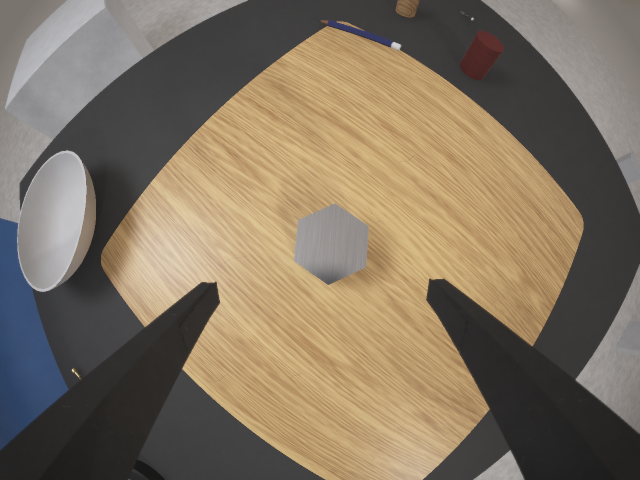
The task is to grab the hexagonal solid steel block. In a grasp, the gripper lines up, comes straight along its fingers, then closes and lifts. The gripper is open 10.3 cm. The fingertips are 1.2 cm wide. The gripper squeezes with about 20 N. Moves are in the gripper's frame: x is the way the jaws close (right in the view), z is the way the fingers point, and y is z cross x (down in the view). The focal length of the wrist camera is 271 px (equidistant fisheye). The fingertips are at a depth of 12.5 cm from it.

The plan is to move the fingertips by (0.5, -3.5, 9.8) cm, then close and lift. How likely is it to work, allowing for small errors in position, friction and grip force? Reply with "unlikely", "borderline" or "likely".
unlikely

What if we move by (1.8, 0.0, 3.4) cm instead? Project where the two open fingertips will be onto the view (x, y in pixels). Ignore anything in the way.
(266, 266) and (434, 263)

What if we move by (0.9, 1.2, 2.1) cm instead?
(248, 294) and (426, 290)
